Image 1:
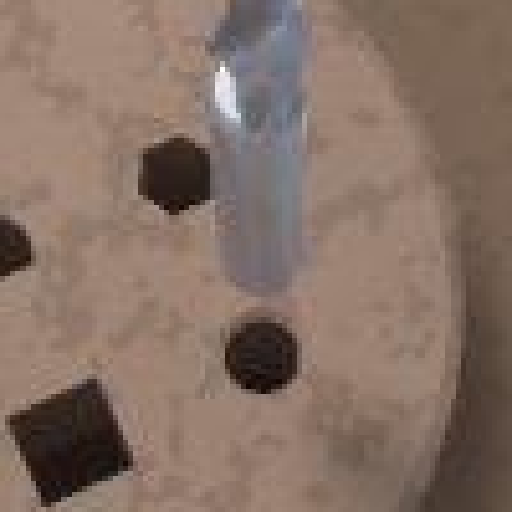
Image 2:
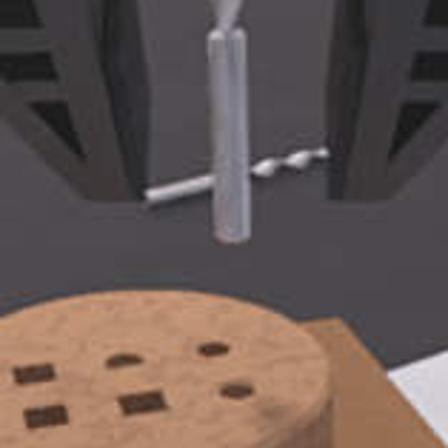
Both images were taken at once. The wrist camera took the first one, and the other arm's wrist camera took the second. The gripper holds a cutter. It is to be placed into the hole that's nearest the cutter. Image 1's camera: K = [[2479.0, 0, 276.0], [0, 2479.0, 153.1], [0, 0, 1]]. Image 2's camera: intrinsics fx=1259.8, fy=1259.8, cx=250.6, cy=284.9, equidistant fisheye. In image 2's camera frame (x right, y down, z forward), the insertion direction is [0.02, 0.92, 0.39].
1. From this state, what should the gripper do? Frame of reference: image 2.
It's lined up and straight, so guide it straight in.
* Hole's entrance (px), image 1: (262, 354)
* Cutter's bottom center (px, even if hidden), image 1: (261, 258)
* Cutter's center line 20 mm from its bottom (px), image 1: (259, 172)
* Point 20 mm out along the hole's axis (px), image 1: (261, 291)
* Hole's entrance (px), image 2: (236, 389)
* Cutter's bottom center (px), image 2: (232, 237)
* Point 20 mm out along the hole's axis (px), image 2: (233, 287)
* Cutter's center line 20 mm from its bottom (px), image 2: (229, 126)
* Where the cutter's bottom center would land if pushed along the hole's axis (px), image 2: (236, 389)
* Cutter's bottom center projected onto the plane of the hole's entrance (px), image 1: (263, 355)

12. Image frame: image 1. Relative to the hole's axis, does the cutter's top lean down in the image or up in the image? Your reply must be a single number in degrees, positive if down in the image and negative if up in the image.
0

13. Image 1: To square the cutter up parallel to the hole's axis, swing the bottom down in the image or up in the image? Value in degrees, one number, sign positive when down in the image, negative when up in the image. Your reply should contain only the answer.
0
